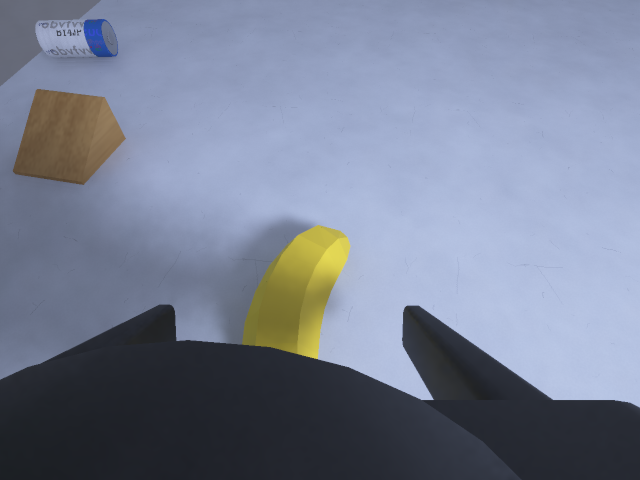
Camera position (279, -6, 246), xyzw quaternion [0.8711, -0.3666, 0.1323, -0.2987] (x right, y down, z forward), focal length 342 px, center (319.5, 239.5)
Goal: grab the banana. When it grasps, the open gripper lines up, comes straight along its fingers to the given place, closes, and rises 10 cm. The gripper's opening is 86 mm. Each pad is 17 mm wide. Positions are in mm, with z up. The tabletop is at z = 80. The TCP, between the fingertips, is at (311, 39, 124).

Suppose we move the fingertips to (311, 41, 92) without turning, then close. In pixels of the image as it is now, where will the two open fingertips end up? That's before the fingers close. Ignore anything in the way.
(195, 350) and (384, 351)

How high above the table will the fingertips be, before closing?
12 mm

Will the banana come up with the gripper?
Yes.

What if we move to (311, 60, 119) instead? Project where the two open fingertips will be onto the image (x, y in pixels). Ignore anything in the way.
(151, 297) and (358, 297)

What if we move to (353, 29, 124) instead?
(276, 273) and (479, 274)

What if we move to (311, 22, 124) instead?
(200, 356) and (440, 356)

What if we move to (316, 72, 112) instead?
(153, 280) and (343, 280)

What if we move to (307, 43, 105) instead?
(175, 343) and (378, 344)

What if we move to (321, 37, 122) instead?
(201, 313) and (418, 313)

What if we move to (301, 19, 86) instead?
(208, 408) and (409, 408)
